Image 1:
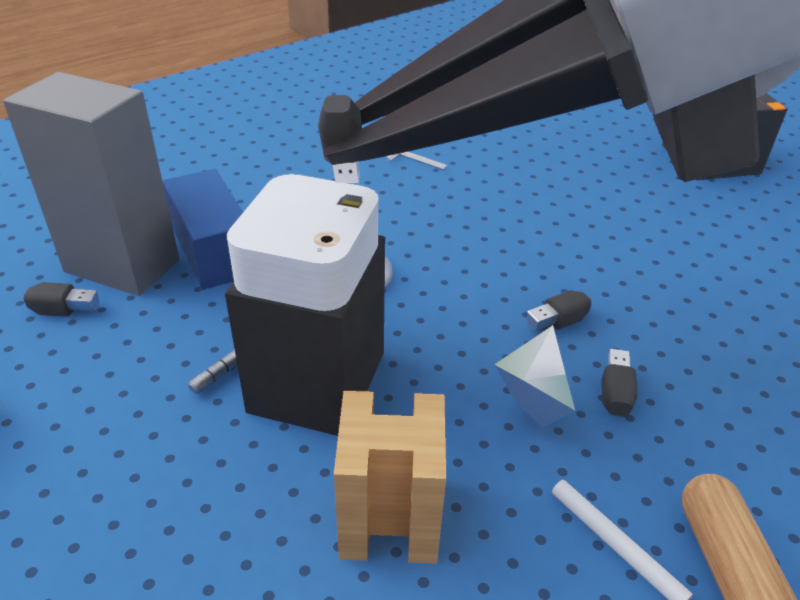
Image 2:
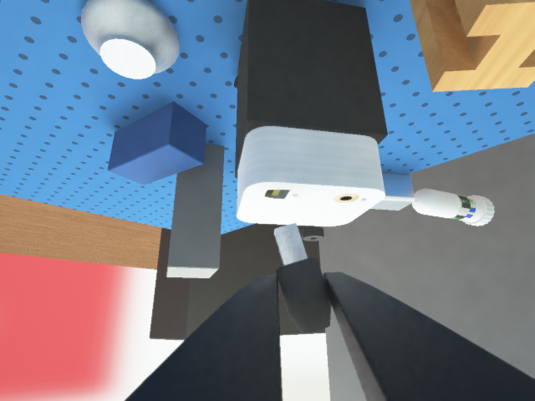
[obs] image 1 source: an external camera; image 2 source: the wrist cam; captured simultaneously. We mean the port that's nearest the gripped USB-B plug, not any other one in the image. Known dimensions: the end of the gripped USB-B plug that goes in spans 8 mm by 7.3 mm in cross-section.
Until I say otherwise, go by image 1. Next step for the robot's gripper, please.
Tilt the gripped USB-B plug's back end 5° to the right and 14° further from the camera, pivoting on its leading end. Roll it 13° clockwise, as seen from its back end. Move the gripped USB-B plug 0.8 mm to the right and 2.4 mm further from the camera. Then slide it straight in.
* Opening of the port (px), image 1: (351, 200)
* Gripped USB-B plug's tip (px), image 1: (348, 175)
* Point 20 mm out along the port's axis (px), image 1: (349, 151)
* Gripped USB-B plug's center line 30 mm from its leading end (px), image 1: (337, 108)
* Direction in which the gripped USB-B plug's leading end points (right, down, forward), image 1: [0.05, 0.57, 0.82]
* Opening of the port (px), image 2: (276, 193)
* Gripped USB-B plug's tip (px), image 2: (284, 228)
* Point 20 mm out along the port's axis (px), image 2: (277, 252)
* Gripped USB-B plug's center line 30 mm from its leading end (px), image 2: (313, 323)
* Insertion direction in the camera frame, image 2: [-0.01, -0.93, 0.36]
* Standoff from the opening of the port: 11.9 mm
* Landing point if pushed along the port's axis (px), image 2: (283, 194)
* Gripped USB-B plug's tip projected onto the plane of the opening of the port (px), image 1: (348, 204)
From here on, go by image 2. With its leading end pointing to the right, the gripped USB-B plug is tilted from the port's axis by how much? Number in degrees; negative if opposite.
-15
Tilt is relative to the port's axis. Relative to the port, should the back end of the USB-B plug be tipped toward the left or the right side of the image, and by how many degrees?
Toward the left side, 15 degrees
